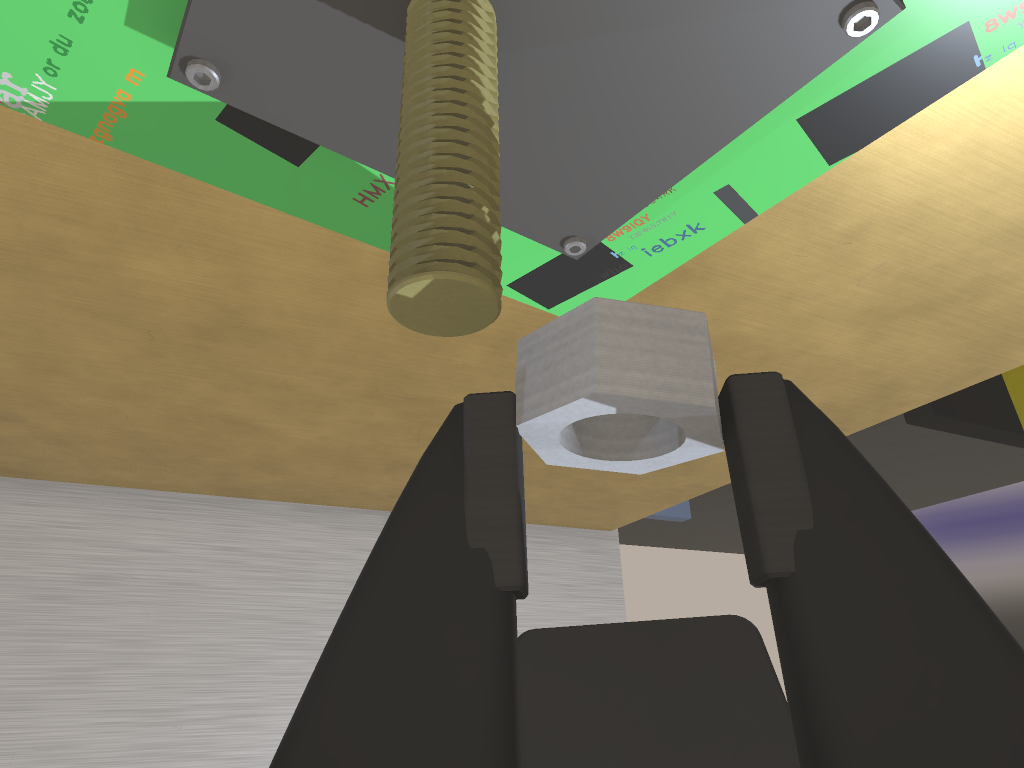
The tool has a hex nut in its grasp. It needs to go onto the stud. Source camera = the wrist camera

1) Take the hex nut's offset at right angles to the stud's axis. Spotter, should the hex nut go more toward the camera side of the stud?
Yes
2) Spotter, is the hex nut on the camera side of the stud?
No
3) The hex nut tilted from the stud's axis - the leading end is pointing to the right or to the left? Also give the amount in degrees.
Right, 4°
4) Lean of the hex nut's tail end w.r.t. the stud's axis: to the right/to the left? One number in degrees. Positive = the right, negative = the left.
-4
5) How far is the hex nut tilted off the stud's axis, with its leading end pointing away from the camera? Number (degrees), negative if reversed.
1
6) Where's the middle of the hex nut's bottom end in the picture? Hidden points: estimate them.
[618, 351]
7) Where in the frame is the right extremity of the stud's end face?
[498, 307]
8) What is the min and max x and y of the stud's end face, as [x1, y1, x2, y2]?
[389, 278, 498, 336]
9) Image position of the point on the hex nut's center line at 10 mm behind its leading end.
[620, 414]
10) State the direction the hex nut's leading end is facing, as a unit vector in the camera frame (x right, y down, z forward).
[0.05, -0.89, 0.45]
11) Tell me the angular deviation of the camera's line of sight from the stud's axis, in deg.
58°
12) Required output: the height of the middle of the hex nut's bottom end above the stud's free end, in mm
2 mm
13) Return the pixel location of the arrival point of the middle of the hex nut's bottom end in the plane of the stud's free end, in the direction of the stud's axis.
[617, 336]
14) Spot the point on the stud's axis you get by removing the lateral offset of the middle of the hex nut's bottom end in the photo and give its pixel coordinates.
[444, 326]
